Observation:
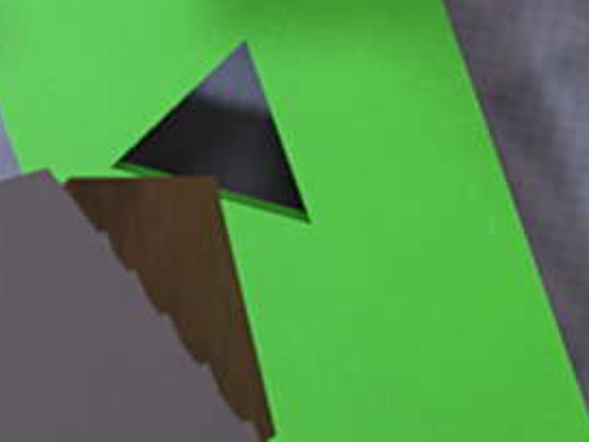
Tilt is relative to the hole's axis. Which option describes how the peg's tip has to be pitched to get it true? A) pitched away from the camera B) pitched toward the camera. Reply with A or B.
B
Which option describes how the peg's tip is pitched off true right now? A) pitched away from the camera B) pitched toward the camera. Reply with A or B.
A
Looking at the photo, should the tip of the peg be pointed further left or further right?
It should be pointed further left.
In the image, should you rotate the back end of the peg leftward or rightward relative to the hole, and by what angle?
Rightward, 15.3°
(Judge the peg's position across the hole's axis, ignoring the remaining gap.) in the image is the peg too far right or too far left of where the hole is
too far left
